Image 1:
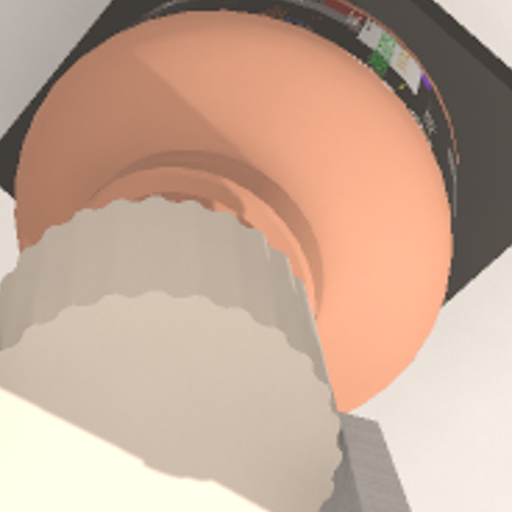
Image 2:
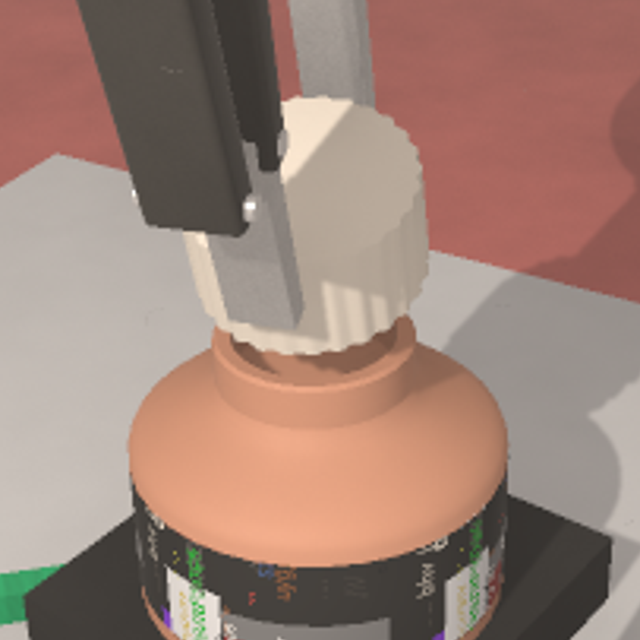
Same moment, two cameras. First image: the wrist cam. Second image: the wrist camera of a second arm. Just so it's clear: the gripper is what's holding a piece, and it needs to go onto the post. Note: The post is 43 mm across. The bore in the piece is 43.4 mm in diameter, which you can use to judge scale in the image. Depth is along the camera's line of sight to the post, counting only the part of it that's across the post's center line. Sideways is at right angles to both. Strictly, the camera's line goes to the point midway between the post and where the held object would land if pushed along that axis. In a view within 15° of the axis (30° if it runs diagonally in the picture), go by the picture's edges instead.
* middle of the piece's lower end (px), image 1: [152, 342]
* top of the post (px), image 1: [182, 295]
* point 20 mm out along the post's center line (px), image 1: [144, 356]
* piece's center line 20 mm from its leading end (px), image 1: [151, 433]
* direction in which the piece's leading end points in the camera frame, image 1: [-0.02, -0.35, 0.94]
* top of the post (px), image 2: [313, 331]
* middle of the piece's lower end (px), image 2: [311, 265]
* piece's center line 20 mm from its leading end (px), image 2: [300, 195]
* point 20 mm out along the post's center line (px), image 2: [310, 247]
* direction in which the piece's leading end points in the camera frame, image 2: [0.15, 0.66, 0.73]
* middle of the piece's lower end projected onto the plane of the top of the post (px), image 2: [313, 331]
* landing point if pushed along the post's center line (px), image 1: [182, 294]

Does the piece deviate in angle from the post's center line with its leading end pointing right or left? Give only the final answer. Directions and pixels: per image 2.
right
